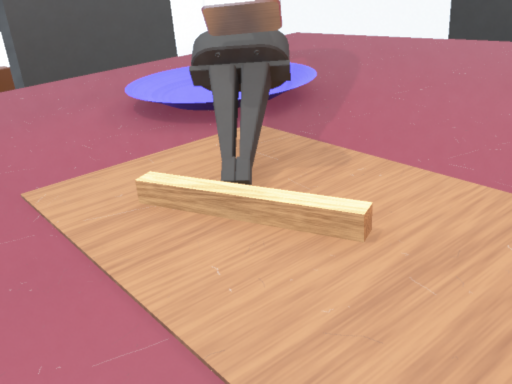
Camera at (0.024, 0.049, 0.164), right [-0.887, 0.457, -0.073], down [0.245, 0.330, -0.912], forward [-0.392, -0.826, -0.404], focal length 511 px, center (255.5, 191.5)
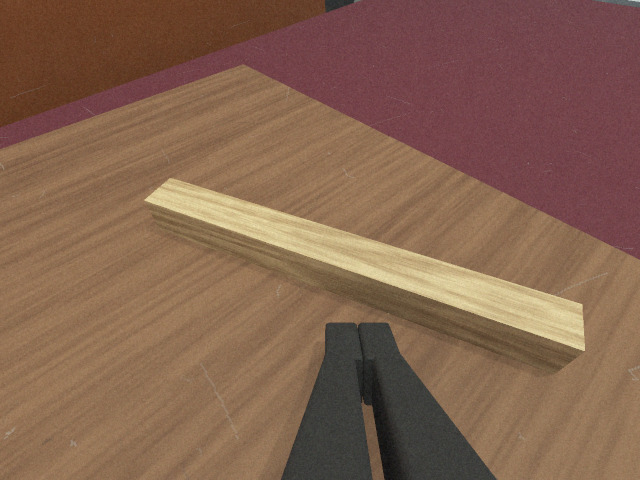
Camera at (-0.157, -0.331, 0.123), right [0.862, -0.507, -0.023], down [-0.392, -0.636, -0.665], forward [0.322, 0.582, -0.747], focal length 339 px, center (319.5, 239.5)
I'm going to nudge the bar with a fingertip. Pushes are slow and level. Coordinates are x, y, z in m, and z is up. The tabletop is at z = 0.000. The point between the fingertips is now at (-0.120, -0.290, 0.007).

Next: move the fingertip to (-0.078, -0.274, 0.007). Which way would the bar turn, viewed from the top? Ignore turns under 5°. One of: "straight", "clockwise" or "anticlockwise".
anticlockwise

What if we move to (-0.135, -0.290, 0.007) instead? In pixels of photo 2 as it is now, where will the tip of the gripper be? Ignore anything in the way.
(321, 363)

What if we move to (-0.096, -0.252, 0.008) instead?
(352, 246)
